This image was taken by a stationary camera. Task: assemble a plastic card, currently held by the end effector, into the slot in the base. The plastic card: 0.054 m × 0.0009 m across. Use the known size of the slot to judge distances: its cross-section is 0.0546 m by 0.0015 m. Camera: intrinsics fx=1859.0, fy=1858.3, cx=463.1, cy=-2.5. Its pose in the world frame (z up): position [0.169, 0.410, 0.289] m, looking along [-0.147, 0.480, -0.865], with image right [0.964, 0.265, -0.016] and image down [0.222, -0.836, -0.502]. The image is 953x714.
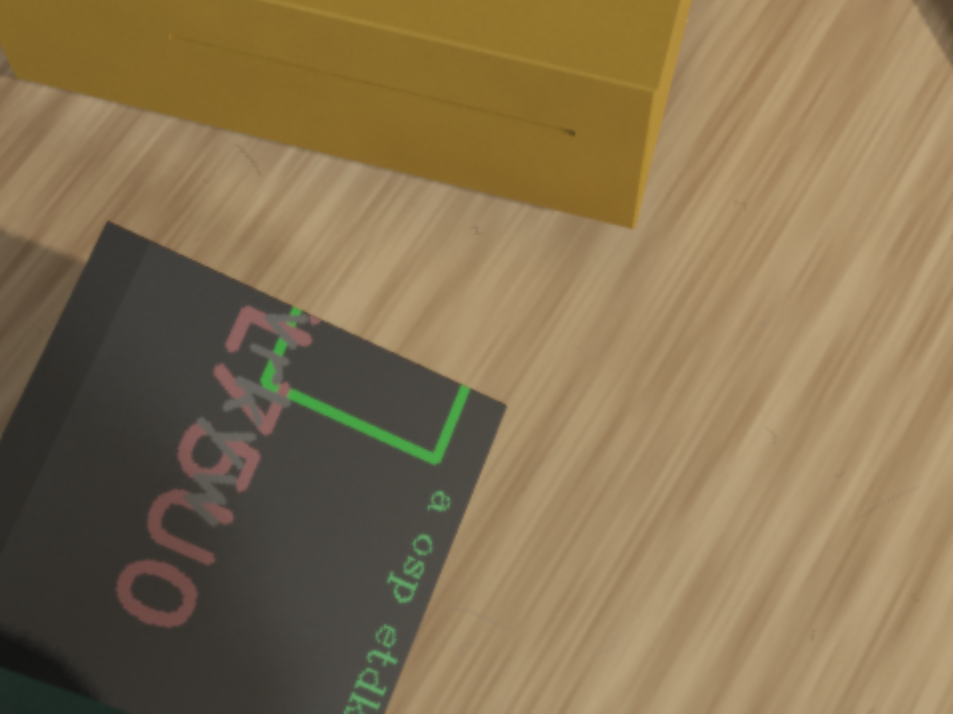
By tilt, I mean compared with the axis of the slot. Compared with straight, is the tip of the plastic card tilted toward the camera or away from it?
The tip is tilted 10.1° toward the camera.

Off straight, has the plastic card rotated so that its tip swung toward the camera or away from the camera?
Toward the camera

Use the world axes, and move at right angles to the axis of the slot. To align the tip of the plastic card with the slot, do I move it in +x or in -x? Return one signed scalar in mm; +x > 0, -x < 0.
-1.8

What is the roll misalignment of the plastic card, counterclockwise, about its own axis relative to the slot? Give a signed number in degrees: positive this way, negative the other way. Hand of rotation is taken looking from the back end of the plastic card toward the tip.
-19.7

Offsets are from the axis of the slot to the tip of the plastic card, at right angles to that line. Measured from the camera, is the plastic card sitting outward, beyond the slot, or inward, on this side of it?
Outward

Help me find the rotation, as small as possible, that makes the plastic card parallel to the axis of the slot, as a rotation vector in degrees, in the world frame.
[-9, 0, 7]

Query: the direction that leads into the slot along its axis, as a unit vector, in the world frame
[0.00, 1.00, 0.00]

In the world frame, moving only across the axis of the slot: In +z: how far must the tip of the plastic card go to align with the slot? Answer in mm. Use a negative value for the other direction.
1.9

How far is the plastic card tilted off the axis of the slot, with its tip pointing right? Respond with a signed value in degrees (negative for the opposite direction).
5.5

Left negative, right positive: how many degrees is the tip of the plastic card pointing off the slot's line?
5.5°

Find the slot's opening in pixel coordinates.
(369, 84)

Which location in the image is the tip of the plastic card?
(310, 314)

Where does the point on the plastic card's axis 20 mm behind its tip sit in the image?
(240, 470)

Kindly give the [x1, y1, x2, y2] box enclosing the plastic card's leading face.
[117, 224, 498, 400]

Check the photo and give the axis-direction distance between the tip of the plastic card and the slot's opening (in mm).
31.0 mm

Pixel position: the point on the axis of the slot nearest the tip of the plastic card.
(294, 304)

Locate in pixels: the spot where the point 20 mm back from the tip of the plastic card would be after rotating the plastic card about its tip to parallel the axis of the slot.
(257, 471)

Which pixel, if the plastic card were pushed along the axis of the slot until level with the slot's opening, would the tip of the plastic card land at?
(383, 94)

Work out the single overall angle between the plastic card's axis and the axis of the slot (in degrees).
11.5°
